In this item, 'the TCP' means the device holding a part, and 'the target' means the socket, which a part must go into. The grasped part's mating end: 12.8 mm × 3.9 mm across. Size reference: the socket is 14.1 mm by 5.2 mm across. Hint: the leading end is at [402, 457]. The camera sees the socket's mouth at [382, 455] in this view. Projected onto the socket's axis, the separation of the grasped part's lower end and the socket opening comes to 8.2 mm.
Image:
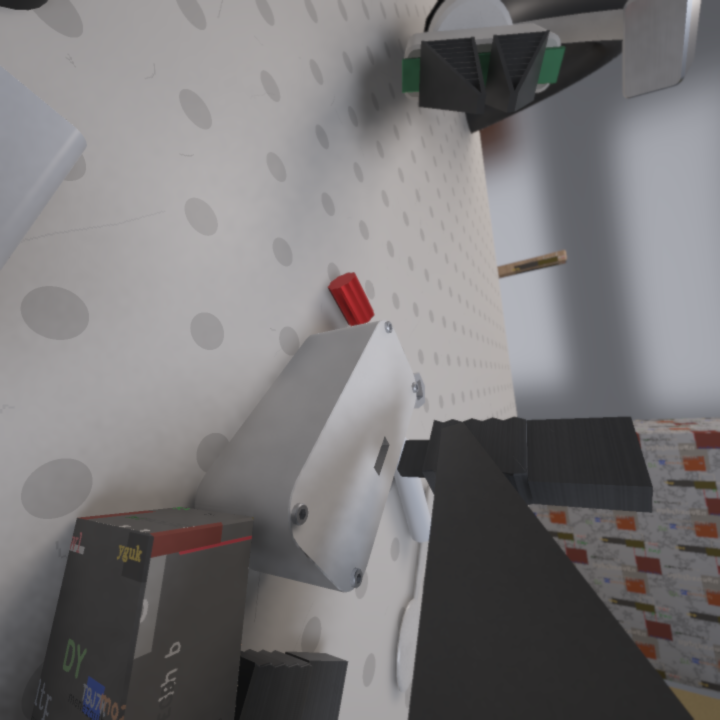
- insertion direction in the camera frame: [-0.86, 0.13, 0.50]
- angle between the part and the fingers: 69 degrees
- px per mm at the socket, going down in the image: 2.9
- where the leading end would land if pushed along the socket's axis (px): [382, 457]
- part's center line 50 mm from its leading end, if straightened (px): [567, 460]

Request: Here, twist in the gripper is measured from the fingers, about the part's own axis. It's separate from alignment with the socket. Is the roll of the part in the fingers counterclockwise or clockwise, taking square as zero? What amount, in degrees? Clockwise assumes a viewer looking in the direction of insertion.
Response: 0 degrees

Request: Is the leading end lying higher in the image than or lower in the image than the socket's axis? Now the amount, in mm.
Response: lower, 0.6 mm
